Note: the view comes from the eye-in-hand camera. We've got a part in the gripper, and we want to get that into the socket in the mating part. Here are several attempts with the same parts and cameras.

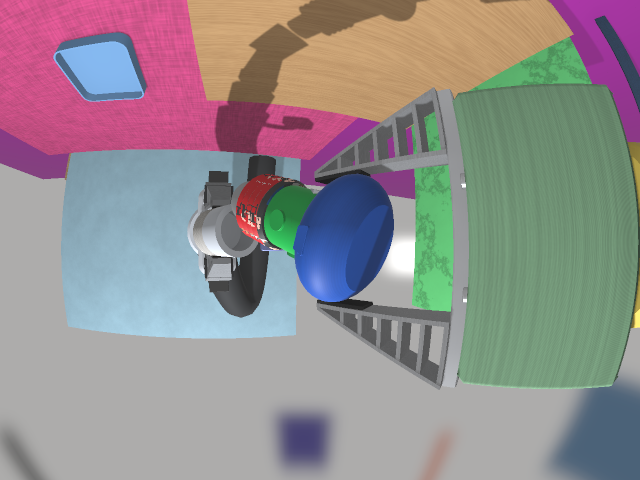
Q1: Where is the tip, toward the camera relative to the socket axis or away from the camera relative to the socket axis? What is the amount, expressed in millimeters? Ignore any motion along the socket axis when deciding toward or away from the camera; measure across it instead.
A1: Away, 6 mm

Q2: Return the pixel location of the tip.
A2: (247, 200)

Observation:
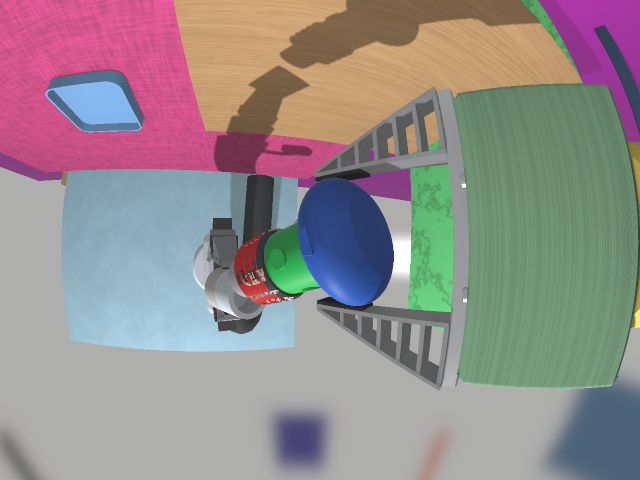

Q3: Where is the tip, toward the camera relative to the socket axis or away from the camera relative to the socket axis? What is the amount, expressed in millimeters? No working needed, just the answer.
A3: Toward, 16 mm

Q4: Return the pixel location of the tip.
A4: (244, 277)

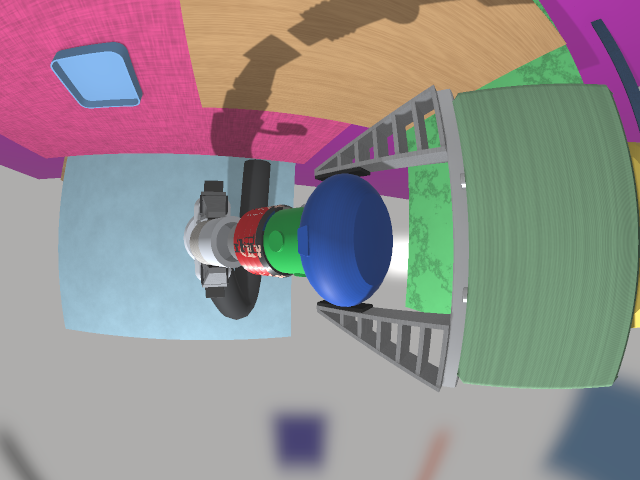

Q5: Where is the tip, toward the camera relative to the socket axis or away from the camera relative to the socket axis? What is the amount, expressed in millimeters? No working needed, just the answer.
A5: 0 mm

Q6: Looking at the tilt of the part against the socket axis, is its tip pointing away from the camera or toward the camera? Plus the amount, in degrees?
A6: 0°

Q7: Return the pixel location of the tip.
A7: (243, 241)

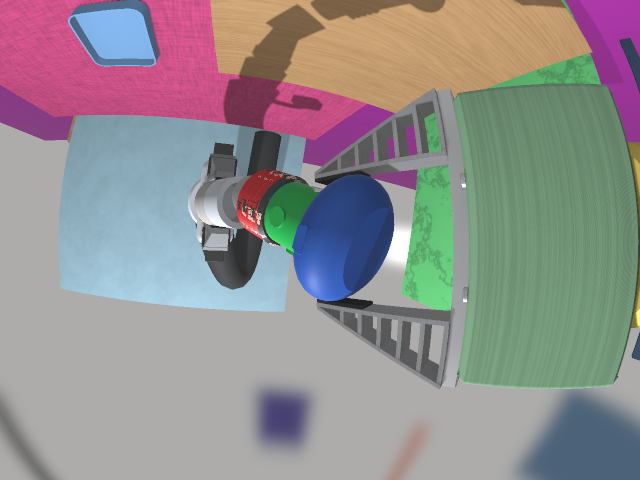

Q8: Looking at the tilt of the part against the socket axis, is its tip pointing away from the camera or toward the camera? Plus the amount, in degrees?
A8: Away, 2°

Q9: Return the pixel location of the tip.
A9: (248, 194)

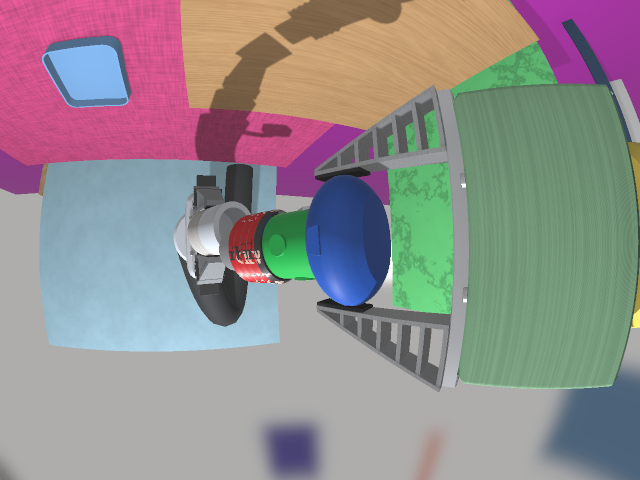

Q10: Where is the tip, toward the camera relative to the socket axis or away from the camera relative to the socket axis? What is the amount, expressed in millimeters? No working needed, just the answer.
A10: Toward, 9 mm

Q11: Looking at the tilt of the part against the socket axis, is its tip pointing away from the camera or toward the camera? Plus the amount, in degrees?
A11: Toward, 2°

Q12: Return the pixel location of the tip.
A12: (234, 250)

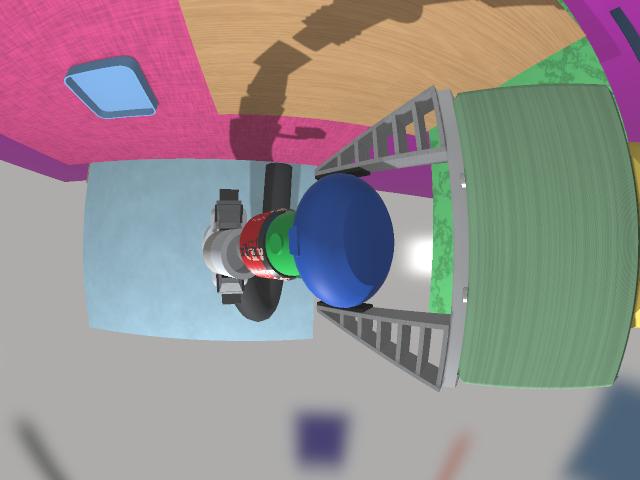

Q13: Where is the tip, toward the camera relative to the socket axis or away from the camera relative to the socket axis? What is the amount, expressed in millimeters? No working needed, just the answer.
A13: Away, 1 mm

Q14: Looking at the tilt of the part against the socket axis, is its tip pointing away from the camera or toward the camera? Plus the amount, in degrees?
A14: 0°

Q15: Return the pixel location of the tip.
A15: (252, 246)
